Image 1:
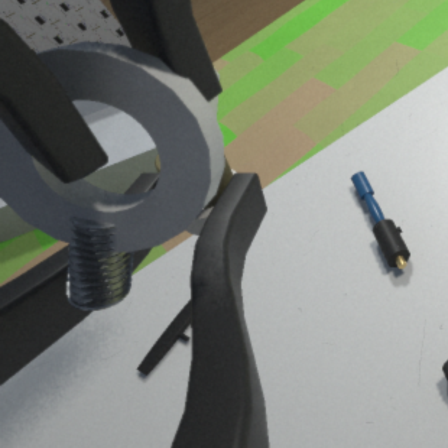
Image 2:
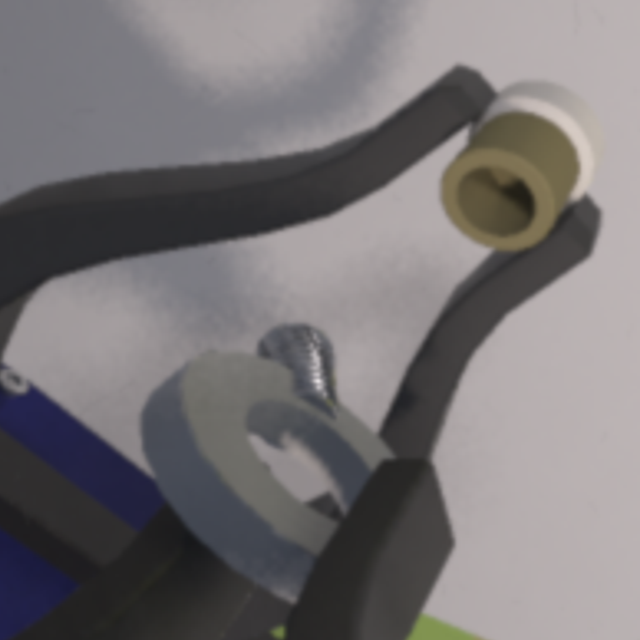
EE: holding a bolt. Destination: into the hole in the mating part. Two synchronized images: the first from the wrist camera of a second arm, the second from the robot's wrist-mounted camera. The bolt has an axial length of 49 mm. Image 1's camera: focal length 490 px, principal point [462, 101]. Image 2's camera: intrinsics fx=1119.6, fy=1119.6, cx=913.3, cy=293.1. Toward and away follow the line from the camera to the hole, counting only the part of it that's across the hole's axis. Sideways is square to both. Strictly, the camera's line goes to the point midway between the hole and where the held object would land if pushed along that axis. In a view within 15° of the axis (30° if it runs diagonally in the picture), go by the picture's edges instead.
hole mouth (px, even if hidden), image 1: [187, 152]
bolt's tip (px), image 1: [100, 293]
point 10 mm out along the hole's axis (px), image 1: [172, 123]
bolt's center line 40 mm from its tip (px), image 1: [110, 100]
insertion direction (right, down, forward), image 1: [0.00, 0.77, 0.64]
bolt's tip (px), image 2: [295, 350]
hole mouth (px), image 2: [496, 202]
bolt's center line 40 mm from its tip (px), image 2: [301, 526]
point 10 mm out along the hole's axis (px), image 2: [471, 236]
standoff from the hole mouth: 2.1 mm
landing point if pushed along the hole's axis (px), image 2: [302, 342]
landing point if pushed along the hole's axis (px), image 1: [105, 299]

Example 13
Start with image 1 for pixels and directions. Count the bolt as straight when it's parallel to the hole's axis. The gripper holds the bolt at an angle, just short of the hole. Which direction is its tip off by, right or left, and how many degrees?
Left, 26 degrees

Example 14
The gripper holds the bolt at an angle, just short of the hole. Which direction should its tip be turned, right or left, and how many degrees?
Right, 26 degrees

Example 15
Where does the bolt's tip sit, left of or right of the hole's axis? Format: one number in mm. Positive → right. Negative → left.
-27.3

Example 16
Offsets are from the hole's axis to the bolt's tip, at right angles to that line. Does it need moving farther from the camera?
Yes.

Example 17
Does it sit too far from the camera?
No.

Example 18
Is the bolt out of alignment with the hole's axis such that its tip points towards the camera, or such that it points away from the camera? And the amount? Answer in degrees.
towards, 4°

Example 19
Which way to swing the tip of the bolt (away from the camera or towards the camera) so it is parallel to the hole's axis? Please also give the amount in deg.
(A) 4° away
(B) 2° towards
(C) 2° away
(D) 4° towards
A

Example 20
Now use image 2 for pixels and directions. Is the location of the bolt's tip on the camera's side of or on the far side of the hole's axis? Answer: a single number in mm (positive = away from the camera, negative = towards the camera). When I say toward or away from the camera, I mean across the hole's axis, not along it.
38.8

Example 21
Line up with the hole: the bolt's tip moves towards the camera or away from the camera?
towards
